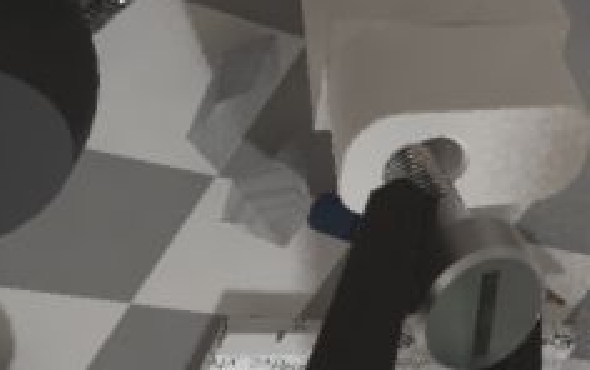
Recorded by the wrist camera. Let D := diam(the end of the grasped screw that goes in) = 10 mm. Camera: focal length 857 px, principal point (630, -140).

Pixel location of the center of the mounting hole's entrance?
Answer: (434, 164)
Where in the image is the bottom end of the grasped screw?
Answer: (409, 167)
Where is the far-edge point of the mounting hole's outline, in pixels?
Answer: (439, 184)
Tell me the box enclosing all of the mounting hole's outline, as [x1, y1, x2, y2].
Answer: [404, 140, 464, 187]
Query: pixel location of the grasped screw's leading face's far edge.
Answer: (416, 189)
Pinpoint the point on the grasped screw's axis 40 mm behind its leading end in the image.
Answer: (483, 309)
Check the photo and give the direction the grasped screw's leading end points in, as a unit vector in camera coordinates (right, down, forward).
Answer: [-0.48, -0.19, 0.86]
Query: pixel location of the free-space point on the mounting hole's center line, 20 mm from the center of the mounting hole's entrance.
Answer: (456, 249)
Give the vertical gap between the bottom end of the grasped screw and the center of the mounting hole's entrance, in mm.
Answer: 5.5 mm
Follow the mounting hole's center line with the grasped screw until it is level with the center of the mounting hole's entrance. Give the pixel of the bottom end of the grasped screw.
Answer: (405, 145)
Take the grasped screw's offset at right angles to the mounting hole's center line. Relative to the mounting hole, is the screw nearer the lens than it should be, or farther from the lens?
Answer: Nearer
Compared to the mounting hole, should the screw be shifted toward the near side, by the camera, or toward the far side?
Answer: Toward the far side, 7.0 mm.
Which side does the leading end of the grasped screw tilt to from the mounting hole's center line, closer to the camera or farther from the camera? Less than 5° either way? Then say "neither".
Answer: farther
